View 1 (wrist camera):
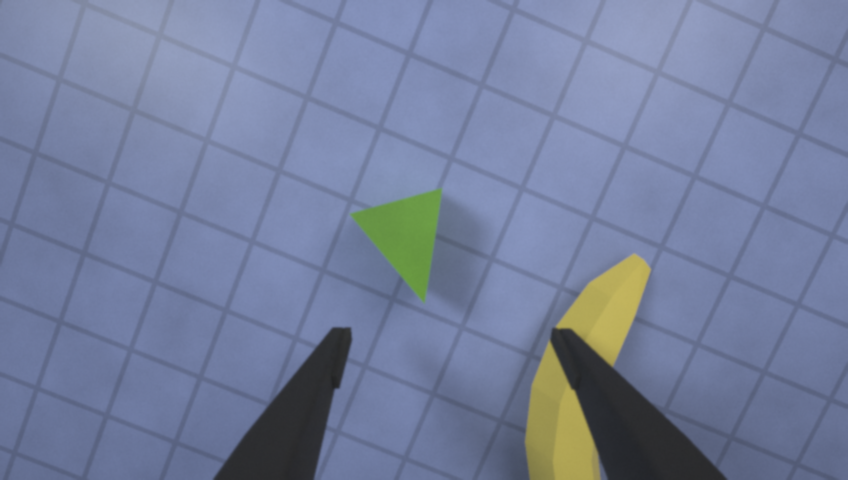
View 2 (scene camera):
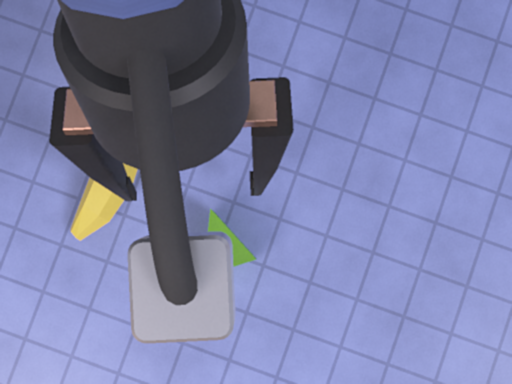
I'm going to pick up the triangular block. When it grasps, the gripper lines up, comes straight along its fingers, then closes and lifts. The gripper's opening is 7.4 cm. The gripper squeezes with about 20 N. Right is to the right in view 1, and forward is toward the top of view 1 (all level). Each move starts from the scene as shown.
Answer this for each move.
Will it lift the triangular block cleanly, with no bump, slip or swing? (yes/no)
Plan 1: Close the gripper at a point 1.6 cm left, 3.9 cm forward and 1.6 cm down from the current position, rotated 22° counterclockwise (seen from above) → yes
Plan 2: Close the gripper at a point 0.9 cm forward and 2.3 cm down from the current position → no
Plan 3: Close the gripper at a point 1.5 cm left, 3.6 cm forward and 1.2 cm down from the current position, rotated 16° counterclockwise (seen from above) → yes
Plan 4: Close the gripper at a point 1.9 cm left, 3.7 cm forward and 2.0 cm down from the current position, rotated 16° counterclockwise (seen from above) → yes
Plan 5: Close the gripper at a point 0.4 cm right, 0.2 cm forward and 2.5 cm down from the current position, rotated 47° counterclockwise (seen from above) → no
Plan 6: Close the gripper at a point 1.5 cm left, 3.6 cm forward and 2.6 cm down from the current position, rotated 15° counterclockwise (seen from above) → yes
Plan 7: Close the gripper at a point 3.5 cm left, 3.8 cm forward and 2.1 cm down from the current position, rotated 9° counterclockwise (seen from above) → yes
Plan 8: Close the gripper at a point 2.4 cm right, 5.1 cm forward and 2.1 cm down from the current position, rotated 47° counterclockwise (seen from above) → no
